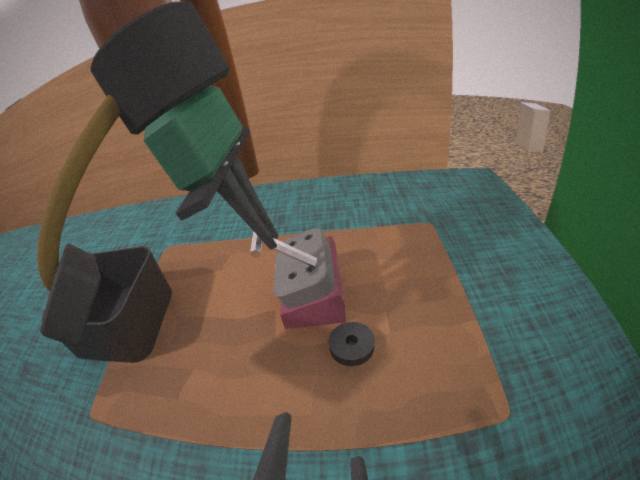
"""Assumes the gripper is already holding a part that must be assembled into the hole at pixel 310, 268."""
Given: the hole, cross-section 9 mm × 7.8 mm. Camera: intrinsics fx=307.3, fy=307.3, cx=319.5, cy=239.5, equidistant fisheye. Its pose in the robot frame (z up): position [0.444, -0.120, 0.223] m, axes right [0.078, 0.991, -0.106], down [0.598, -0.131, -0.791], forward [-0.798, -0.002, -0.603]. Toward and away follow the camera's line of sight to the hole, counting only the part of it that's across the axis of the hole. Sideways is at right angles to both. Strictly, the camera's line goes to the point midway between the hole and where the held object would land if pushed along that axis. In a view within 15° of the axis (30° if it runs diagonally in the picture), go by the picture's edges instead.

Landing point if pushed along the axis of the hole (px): (316, 265)
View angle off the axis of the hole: 52 degrees
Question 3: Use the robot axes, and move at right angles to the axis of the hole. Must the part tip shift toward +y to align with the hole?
No
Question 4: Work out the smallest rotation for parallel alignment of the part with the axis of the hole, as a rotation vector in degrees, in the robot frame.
[-30, -3, -1]
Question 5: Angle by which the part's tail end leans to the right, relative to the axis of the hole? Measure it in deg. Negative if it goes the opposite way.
-29
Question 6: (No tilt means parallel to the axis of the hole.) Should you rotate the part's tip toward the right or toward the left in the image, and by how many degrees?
Toward the left, 29°
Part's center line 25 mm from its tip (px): (289, 251)
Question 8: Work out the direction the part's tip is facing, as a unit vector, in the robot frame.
[-0.04, 0.75, -0.66]
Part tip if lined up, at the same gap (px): (308, 265)
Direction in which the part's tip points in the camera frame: [0.81, 0.40, 0.43]
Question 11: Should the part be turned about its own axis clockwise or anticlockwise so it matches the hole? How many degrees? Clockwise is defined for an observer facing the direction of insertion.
Unclear from this view: probably between 31 degrees clockwise and 7 degrees anticlockwise. I'd look again from closer, or from another side.
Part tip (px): (315, 262)
